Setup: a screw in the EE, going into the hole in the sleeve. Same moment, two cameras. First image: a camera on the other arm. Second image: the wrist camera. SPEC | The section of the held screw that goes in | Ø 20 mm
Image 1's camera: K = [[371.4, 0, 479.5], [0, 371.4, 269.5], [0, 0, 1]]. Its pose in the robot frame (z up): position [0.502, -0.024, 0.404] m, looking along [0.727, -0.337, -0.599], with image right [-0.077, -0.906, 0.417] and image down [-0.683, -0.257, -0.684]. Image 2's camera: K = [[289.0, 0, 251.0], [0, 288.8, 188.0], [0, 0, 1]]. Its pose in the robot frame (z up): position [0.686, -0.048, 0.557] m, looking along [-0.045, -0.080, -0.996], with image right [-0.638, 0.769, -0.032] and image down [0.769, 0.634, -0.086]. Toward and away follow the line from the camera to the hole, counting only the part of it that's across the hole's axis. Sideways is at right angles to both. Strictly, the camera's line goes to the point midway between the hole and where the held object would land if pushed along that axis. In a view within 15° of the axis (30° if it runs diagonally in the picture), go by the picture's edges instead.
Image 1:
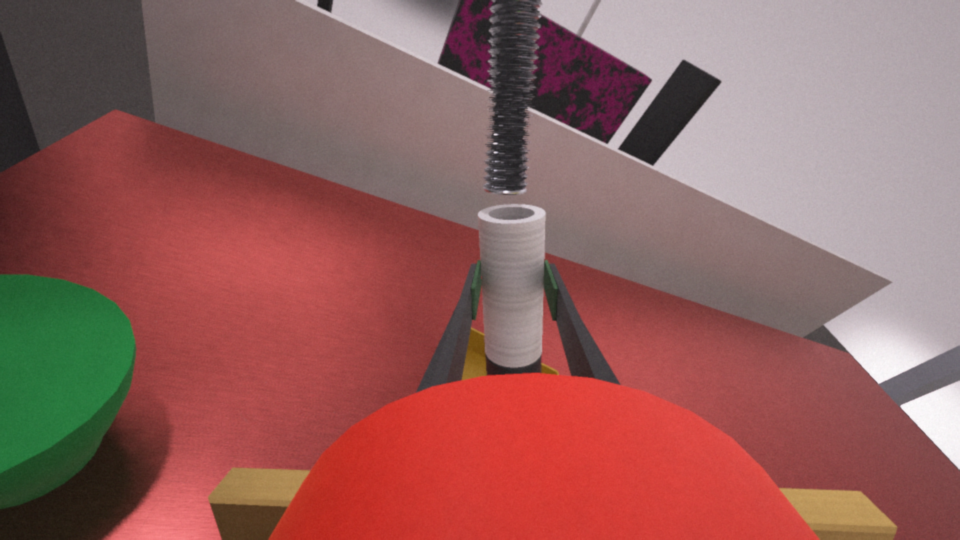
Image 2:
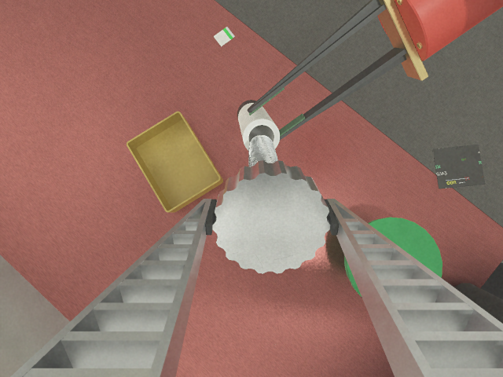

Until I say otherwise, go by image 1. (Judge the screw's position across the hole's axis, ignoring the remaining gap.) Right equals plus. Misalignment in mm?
-2.8 mm

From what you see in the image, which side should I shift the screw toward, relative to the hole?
The right

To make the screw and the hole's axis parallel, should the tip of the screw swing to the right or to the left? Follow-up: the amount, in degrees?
Right, 4.6 degrees

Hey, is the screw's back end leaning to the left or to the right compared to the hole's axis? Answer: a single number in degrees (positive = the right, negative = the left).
4.6

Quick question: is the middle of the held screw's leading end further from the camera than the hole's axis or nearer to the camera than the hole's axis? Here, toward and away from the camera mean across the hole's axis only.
Further

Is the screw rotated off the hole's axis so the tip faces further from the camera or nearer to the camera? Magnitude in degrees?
Nearer, 2.9 degrees

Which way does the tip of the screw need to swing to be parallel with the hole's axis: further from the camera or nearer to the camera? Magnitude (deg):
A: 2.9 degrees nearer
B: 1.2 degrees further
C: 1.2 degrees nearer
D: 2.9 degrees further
D
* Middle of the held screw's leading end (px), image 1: (504, 191)
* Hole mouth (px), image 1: (511, 213)
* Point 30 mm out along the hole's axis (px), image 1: (510, 142)
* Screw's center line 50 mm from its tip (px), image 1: (512, 64)
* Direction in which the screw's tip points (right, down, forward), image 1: [-0.04, 0.92, 0.38]
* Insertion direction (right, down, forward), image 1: [0.05, 0.91, 0.42]
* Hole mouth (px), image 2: (261, 137)
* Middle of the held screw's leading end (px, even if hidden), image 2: (261, 146)
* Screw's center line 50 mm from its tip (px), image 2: (264, 168)
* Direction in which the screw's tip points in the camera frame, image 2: [0.00, -0.41, 0.91]
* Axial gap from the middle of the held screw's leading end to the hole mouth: 9.2 mm
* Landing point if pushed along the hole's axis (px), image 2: (259, 143)
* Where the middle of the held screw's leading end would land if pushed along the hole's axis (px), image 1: (505, 210)

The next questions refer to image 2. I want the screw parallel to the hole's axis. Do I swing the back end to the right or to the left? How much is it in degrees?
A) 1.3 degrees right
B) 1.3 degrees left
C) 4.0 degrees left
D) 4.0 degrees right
D

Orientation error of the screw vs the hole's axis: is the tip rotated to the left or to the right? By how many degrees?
Right, 4.0 degrees
